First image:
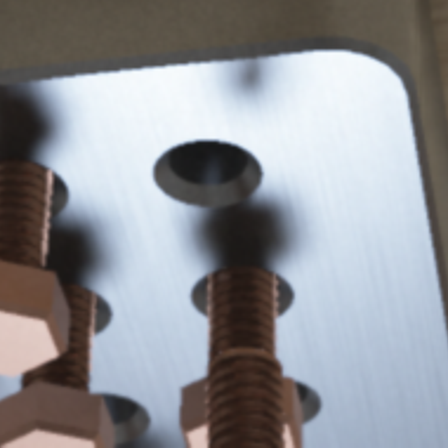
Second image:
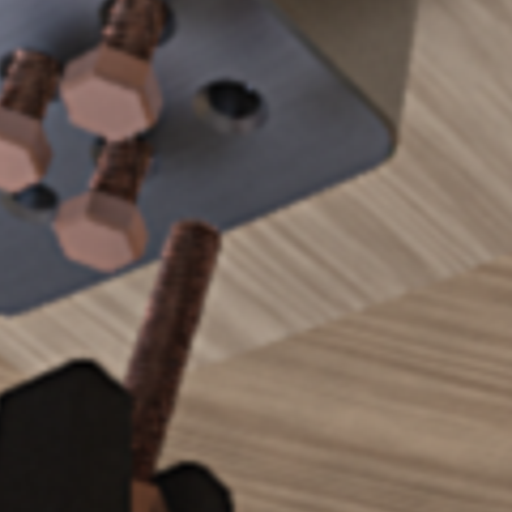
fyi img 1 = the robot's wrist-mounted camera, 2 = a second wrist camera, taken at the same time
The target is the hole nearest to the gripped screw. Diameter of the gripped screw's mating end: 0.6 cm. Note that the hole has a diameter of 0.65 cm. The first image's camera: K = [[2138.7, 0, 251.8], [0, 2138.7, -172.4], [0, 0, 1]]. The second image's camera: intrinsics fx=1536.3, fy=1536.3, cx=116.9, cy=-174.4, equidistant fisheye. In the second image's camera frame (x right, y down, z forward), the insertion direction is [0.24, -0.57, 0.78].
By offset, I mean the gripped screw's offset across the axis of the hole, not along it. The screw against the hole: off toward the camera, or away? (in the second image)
away

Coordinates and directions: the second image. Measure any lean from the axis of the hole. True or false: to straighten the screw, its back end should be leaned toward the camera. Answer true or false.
true

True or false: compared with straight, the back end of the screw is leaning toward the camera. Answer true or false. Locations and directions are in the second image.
false

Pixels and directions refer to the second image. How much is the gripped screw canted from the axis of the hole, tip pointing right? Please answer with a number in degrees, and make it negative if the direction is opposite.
1
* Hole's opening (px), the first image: (207, 173)
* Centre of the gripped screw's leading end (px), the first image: (244, 366)
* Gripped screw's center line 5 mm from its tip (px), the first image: (245, 426)
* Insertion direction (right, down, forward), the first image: [0.00, -0.69, 0.73]
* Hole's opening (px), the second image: (231, 107)
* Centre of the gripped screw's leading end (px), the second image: (196, 234)
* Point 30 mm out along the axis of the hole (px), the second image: (173, 313)
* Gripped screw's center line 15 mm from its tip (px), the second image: (163, 345)
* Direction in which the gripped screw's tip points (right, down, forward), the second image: [0.26, -0.59, 0.76]
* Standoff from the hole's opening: 16.1 mm
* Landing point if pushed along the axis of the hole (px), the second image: (225, 129)
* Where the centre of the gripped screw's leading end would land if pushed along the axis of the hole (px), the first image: (245, 193)

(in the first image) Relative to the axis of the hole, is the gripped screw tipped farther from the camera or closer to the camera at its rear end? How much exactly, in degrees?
2° farther
